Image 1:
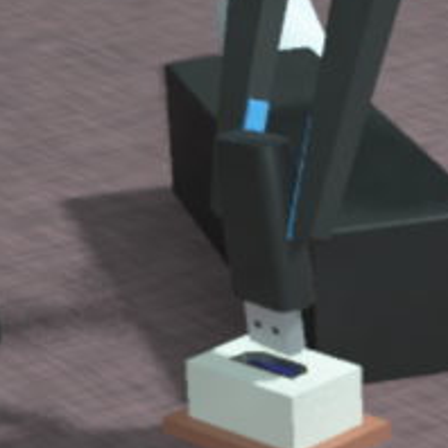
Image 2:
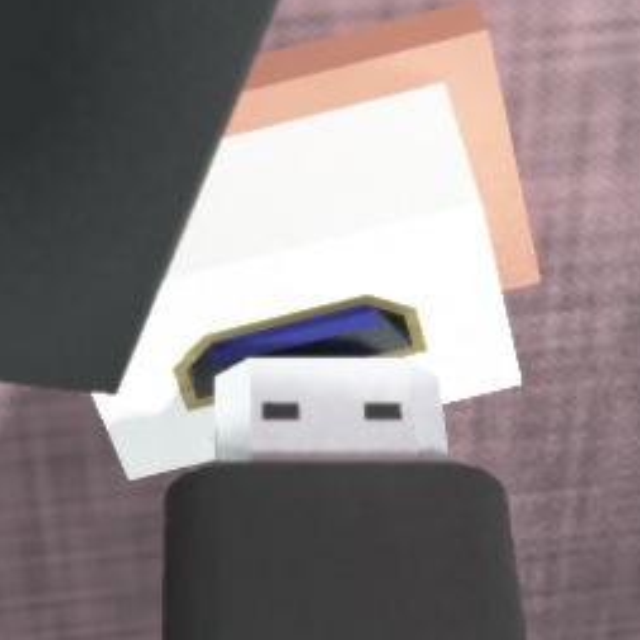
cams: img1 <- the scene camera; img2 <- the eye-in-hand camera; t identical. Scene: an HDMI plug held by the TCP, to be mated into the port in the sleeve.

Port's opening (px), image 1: (272, 363)
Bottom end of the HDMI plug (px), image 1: (280, 346)
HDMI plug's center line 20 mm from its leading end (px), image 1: (266, 241)
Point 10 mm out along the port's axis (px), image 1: (269, 312)
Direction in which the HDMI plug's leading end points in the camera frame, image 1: [0.14, 0.94, 0.32]
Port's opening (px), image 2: (296, 347)
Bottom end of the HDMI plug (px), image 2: (326, 378)
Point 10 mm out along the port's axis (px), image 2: (320, 474)
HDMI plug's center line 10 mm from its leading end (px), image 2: (335, 515)
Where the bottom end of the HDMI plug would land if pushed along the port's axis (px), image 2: (318, 335)
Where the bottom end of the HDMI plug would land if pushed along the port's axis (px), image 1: (281, 364)

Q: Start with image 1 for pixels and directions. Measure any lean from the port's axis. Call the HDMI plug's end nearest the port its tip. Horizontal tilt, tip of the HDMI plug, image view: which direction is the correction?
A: Left

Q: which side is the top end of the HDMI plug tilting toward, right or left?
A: left

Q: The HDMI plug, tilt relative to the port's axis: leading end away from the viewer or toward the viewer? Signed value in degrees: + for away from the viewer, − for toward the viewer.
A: -4.2

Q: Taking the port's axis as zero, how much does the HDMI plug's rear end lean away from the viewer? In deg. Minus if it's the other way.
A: 4.2

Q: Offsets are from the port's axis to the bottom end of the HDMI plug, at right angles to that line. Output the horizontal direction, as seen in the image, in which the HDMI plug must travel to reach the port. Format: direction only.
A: left

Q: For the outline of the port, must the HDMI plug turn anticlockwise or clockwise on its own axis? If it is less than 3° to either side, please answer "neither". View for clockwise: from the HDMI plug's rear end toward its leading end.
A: Anticlockwise

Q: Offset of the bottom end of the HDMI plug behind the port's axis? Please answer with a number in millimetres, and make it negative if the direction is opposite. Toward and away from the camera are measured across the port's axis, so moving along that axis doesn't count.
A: -1

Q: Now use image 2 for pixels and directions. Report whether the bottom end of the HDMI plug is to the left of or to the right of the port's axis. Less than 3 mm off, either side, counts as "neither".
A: neither
